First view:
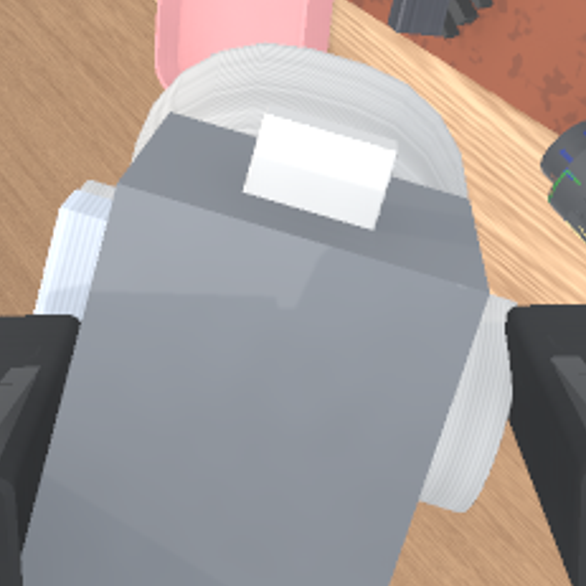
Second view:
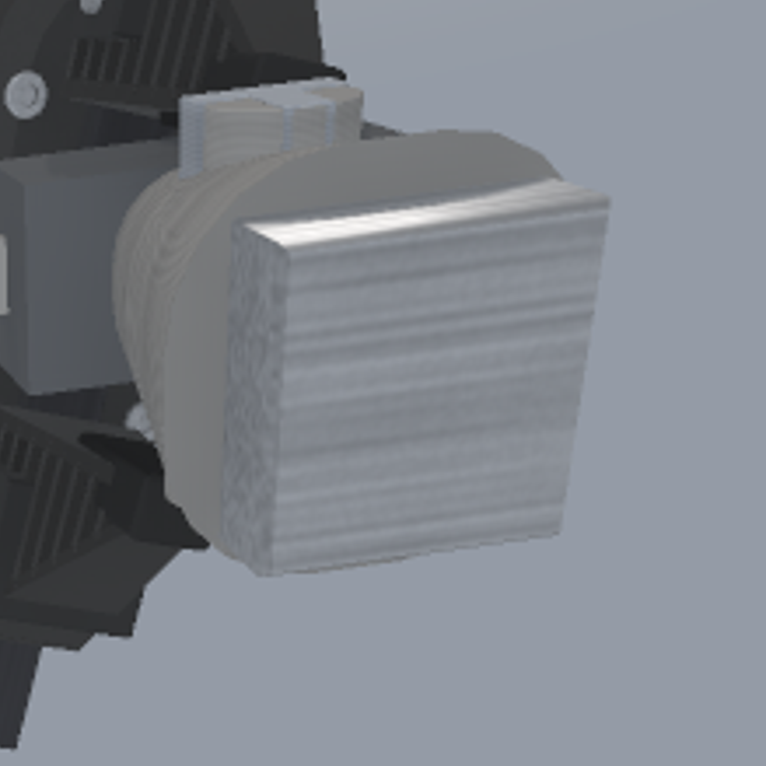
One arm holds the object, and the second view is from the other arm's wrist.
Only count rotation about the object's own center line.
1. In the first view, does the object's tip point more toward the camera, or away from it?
Away

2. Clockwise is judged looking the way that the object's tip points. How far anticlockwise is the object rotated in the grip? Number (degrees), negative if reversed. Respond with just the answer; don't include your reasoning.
-17

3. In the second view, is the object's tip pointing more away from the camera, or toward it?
Toward

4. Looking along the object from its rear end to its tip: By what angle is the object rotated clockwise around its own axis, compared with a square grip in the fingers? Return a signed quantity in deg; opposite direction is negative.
17

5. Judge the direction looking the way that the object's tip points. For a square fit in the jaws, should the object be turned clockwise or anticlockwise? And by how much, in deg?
Anticlockwise, 17°
